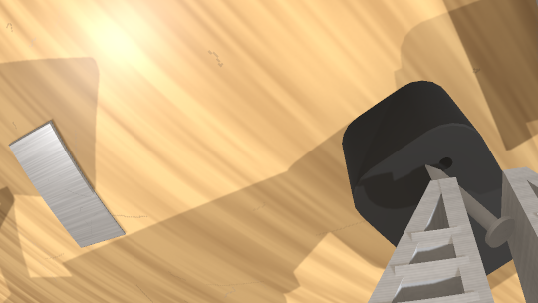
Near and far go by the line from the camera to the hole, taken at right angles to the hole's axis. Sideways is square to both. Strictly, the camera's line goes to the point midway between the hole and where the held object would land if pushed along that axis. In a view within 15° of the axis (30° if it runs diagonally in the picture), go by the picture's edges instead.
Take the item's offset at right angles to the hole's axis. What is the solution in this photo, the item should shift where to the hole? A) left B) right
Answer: B
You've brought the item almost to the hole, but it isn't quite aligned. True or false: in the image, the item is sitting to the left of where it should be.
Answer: True
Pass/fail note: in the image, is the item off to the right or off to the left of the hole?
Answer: Off to the left
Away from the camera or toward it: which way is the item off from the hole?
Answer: toward
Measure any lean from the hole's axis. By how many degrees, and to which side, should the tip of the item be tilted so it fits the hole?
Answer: 15.1° to the right
